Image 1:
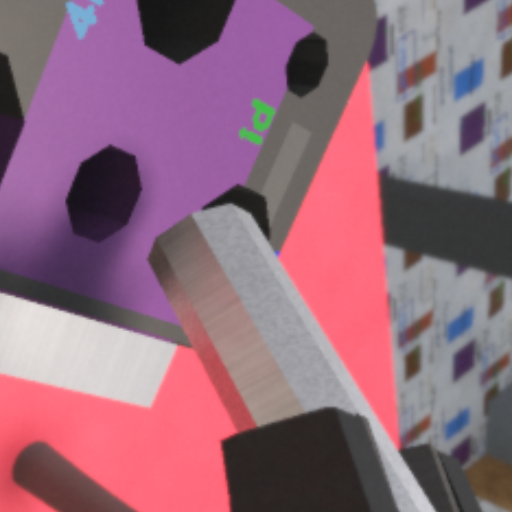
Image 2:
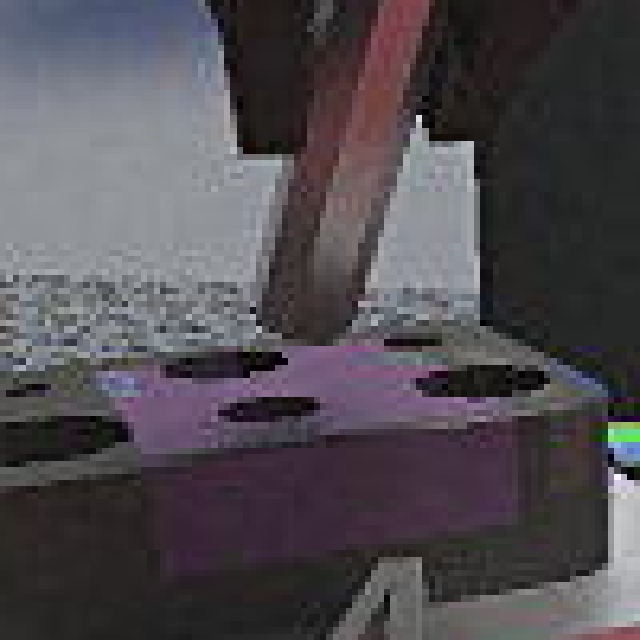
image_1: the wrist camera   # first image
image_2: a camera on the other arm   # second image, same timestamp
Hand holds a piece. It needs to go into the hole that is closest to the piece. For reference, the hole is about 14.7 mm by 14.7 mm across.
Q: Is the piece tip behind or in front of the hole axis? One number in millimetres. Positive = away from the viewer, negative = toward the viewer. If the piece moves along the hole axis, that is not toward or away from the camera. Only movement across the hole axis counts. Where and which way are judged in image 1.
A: 5.6
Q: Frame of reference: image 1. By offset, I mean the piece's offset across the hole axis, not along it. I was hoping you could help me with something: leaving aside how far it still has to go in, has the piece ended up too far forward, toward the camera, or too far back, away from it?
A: back
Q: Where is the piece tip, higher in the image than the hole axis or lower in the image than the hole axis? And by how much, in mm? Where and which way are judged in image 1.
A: Lower, 1.9 mm
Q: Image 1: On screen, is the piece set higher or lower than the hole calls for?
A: lower
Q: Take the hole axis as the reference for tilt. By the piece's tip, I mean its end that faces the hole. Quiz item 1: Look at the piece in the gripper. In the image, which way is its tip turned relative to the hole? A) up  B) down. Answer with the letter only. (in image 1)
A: A
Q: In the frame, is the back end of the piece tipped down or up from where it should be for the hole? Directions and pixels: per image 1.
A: down
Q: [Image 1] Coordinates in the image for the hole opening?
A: (104, 194)
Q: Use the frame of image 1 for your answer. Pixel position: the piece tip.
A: (197, 237)
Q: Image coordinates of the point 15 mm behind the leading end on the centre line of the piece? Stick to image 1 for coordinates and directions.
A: (247, 323)
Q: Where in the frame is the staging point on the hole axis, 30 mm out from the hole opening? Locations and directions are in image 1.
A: (273, 246)
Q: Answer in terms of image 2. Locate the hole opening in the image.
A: (269, 408)
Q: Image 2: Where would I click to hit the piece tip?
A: (303, 307)
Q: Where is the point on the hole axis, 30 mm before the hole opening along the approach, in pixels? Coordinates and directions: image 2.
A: (254, 202)
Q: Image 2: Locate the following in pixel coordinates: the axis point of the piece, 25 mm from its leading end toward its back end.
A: (337, 175)
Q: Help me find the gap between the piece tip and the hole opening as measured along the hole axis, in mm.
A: 14.6 mm
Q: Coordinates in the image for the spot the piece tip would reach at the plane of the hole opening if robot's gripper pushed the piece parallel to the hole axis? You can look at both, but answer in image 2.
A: (310, 406)
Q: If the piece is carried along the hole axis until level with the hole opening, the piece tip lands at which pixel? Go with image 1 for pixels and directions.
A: (124, 213)
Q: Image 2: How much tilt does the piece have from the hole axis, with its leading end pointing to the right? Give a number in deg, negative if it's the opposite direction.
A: -13
